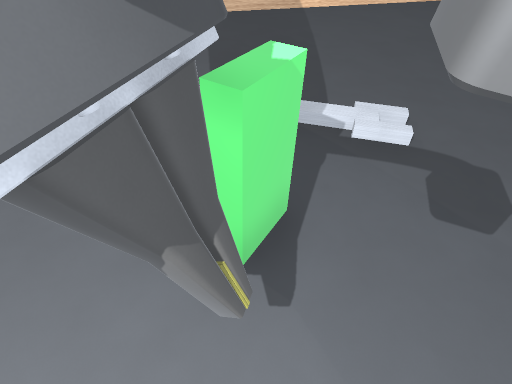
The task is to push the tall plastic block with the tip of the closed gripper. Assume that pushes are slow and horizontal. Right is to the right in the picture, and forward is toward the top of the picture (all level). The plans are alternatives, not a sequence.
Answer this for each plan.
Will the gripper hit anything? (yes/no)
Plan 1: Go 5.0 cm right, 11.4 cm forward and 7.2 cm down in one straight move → yes
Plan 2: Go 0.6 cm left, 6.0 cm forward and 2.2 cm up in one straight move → yes
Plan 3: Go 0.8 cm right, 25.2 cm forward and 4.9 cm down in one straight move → yes
